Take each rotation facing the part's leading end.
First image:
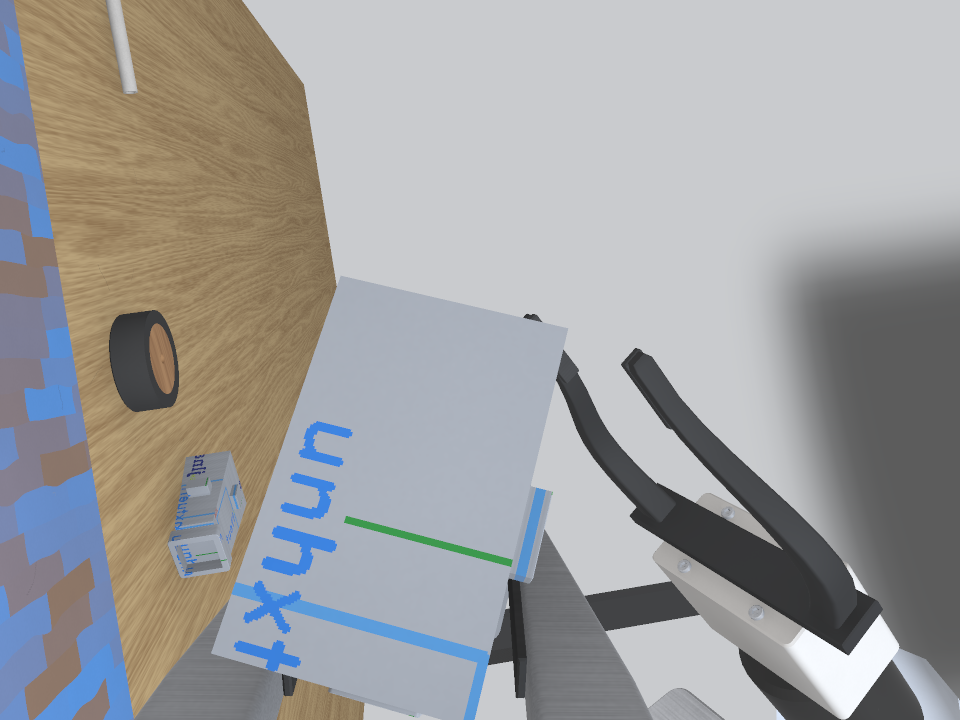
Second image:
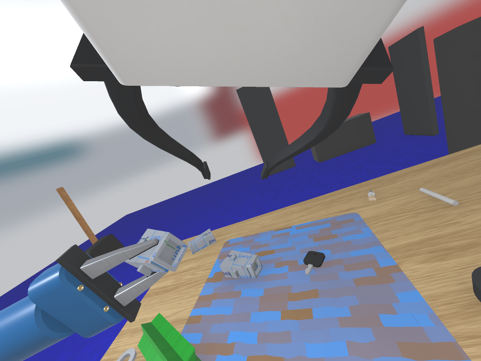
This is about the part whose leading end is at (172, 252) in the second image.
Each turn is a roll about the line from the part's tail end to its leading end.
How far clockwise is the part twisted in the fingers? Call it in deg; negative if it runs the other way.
-14
